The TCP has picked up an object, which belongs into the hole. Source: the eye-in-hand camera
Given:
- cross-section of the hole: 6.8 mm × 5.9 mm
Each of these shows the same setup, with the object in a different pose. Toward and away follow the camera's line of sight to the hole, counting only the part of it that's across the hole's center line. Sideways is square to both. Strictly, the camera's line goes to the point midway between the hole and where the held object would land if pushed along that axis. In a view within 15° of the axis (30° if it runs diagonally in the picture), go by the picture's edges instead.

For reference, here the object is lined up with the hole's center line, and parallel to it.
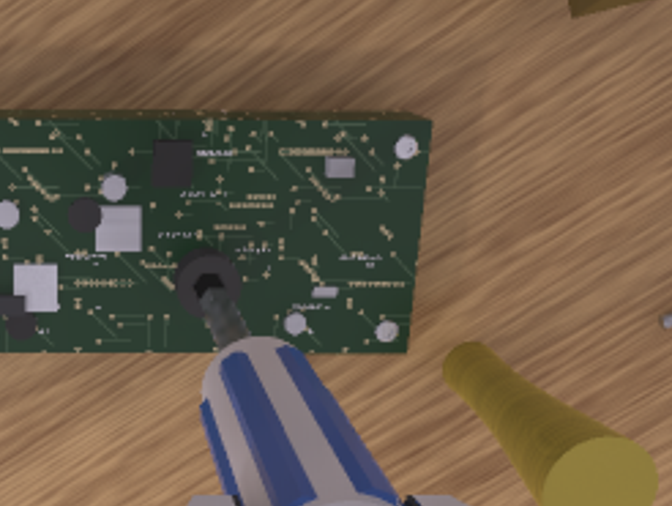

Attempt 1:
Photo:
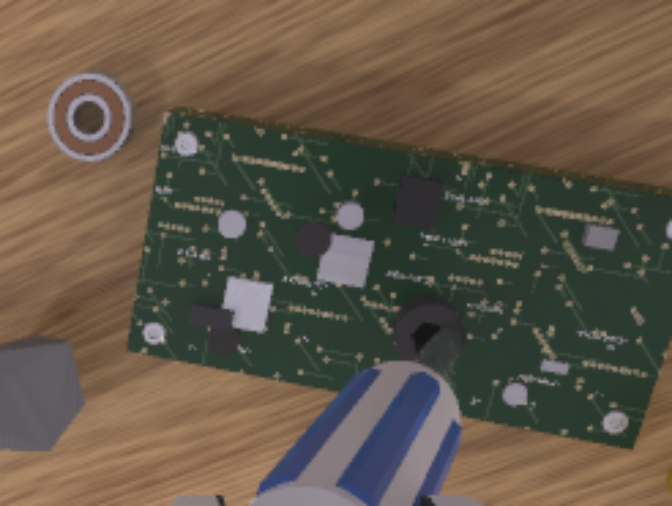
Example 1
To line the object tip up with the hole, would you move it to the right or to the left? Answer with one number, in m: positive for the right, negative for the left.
-0.0033

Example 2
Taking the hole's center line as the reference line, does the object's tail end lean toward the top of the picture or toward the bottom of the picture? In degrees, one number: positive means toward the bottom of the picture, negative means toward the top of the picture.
-1.8

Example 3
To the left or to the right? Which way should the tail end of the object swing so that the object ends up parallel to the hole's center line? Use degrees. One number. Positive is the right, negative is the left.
12.2
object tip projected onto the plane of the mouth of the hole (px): x=446, y=342

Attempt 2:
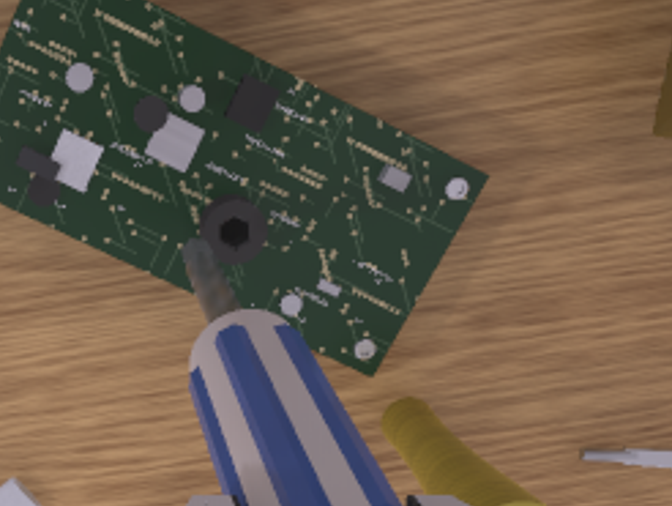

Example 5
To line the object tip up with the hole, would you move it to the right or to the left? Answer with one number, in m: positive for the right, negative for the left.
0.0103

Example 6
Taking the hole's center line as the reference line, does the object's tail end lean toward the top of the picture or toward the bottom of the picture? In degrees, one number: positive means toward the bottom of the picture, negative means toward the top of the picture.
6.2

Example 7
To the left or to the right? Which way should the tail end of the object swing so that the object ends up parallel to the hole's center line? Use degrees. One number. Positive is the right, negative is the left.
-1.9
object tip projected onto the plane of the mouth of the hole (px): x=187, y=236

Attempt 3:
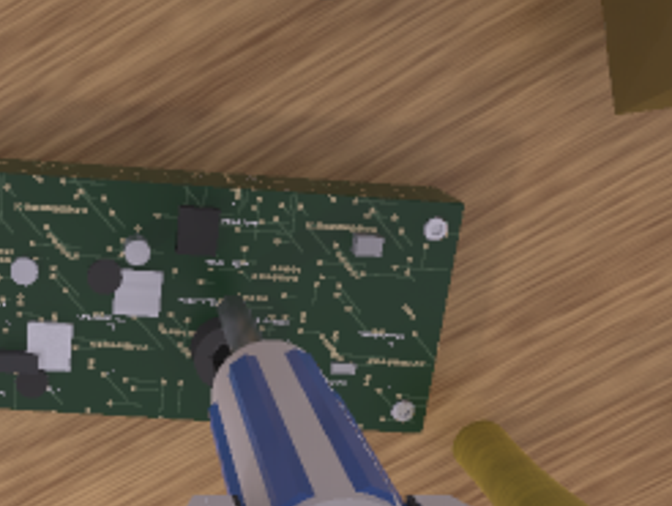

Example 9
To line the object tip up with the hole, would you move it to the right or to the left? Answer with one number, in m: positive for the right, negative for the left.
-0.0052

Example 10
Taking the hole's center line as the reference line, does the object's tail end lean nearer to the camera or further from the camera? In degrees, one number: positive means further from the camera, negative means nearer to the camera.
-1.8

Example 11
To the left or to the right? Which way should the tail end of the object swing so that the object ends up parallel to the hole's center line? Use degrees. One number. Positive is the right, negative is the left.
1.1
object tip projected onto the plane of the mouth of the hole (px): x=231, y=307

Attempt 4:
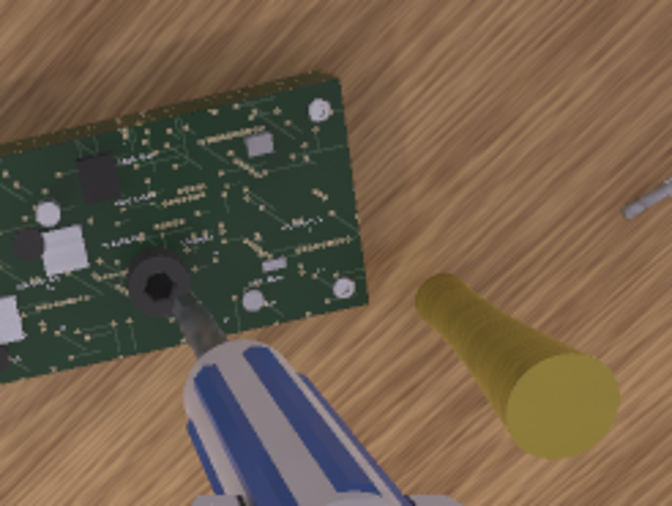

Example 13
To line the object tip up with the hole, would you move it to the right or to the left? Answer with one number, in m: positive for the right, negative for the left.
-0.0042

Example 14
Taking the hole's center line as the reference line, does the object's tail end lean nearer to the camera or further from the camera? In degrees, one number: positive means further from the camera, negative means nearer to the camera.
-1.0

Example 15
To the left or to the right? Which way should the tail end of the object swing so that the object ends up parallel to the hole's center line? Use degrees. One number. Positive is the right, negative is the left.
-3.2
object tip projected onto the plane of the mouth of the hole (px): x=177, y=282

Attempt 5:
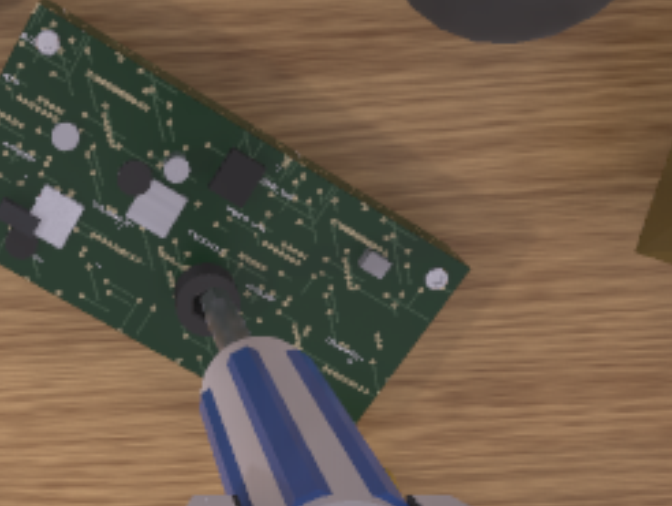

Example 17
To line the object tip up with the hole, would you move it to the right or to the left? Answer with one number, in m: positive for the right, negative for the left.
-0.0017

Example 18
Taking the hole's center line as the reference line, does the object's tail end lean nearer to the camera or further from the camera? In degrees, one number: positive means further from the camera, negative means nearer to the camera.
-2.4

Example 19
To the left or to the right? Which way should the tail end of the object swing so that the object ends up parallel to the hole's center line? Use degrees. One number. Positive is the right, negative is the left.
-2.9
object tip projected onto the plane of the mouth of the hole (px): x=211, y=287

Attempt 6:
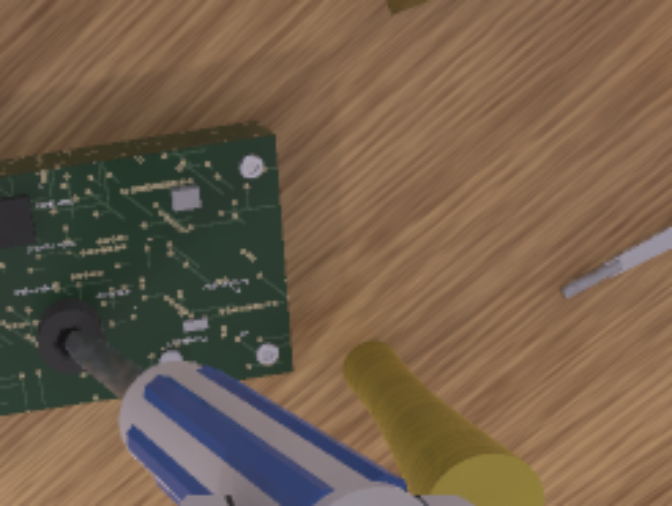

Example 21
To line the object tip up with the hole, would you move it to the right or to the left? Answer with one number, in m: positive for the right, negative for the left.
-0.0016

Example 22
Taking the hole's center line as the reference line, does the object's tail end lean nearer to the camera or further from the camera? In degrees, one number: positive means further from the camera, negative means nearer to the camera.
-4.8

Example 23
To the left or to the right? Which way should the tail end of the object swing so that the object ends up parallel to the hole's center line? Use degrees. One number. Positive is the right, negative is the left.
-13.5
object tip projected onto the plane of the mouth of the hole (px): x=78, y=339

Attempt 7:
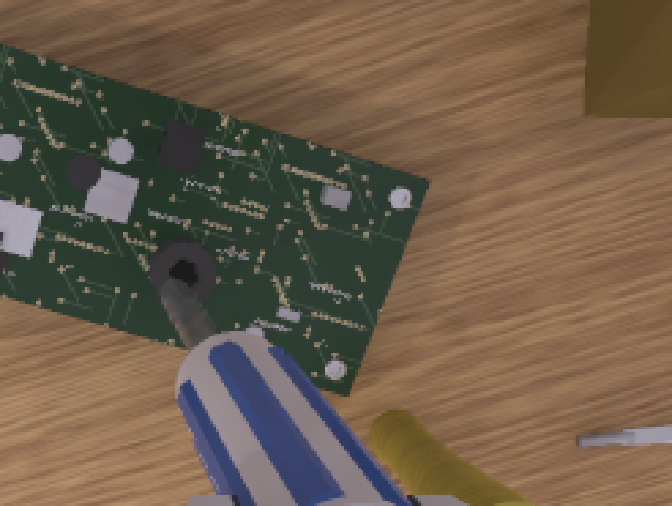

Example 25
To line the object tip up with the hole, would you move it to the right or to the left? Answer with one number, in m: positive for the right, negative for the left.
0.0037

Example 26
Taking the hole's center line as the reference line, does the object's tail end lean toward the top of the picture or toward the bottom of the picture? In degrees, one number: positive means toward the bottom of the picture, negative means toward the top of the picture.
4.4

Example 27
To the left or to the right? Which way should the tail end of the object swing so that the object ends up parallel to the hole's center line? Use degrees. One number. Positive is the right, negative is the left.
-3.4
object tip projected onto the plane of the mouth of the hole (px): x=166, y=280
